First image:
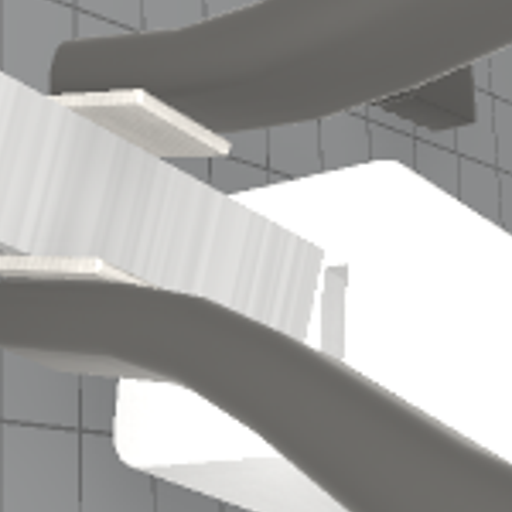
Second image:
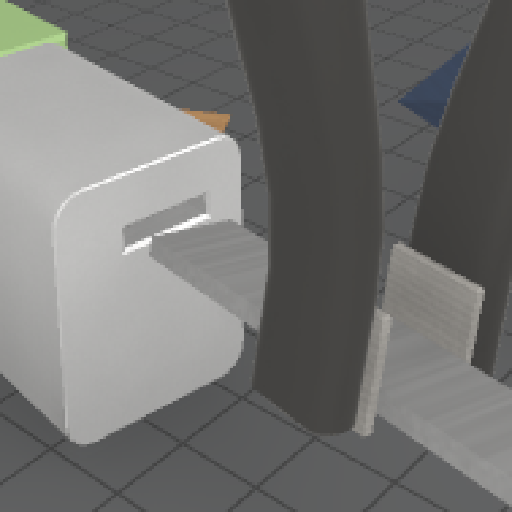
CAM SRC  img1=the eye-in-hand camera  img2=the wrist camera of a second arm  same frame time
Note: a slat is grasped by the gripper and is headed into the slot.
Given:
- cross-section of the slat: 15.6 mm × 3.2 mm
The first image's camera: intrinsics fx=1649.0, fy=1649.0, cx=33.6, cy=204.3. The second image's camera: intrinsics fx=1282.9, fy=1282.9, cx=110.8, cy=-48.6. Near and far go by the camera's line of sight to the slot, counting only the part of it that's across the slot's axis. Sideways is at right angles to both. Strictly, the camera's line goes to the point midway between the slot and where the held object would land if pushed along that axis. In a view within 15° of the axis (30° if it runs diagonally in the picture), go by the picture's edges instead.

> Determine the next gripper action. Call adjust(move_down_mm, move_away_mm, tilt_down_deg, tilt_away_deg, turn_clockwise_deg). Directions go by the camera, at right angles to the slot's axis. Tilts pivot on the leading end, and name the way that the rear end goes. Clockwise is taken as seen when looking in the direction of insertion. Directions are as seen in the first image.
adjust(0.0, -0.1, 0, 0, -11)
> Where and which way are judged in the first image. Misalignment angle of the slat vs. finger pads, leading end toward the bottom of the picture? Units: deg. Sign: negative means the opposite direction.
0
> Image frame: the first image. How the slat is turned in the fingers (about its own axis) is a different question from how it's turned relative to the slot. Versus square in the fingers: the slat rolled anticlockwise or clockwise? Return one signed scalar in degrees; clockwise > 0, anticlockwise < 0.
0
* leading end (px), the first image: (301, 312)
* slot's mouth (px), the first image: (328, 326)
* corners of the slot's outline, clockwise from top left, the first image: (319, 266), (344, 261), (337, 388), (313, 391)
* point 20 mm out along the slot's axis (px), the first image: (226, 274)
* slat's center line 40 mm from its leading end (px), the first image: (74, 199)
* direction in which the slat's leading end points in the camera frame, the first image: [0.69, 0.33, 0.64]
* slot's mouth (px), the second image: (167, 221)
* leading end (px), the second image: (190, 236)
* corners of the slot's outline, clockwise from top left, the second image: (125, 229), (207, 195), (208, 214), (126, 249)
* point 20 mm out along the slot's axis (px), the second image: (254, 278)
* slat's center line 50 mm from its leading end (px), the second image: (451, 405)
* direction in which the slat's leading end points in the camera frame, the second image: [-0.58, -0.24, 0.78]
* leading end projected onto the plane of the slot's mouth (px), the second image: (167, 222)
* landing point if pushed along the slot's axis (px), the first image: (328, 326)
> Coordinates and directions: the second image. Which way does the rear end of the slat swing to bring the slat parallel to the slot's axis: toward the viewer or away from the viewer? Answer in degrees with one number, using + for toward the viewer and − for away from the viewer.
0
